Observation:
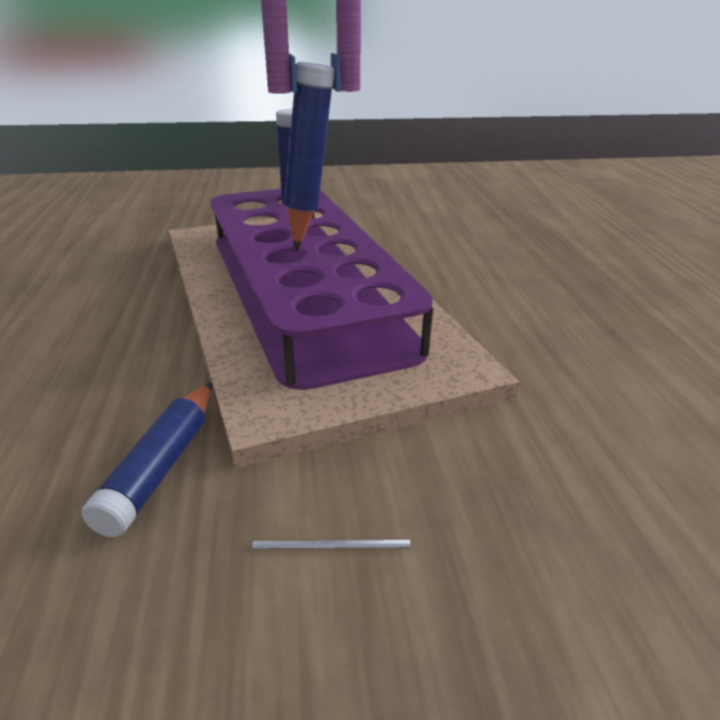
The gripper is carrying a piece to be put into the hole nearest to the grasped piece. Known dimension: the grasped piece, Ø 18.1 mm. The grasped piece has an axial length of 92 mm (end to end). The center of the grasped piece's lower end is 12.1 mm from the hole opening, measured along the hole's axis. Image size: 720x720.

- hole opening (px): (299, 276)
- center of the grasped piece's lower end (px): (296, 250)
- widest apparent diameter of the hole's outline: 43 px
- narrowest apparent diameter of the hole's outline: 18 px
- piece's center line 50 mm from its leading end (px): (306, 156)
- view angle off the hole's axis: 65 deg
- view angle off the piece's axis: 70 deg
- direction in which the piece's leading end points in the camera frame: [-0.15, 0.86, 0.49]
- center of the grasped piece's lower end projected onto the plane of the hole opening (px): (297, 271)
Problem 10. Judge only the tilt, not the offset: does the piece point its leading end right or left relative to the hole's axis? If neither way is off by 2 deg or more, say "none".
left
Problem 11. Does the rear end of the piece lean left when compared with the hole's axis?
no
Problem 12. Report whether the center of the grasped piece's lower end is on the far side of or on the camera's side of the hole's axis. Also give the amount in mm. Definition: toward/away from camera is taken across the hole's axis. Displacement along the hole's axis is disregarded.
far side, 7.3 mm
